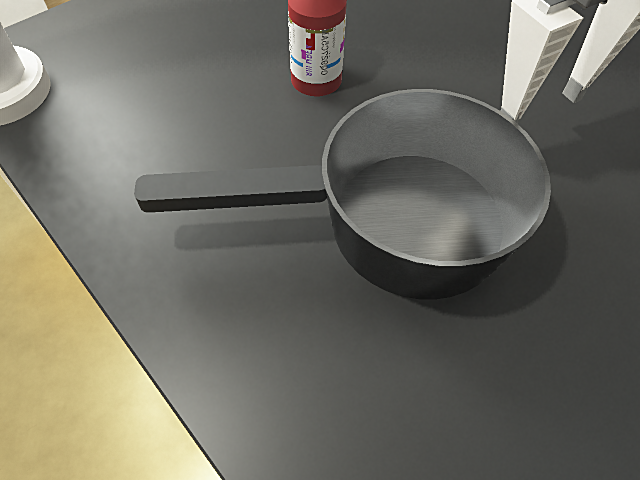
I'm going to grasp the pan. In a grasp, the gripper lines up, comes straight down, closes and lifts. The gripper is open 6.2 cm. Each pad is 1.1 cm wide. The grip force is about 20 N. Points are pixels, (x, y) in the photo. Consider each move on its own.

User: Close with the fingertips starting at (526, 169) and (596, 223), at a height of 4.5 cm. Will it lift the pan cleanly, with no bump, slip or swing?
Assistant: No.

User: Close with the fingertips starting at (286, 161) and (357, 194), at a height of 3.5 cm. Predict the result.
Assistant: It swings in the fingers, since they grip too far from its center of mass.

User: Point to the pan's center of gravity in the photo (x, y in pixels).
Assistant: (414, 203)
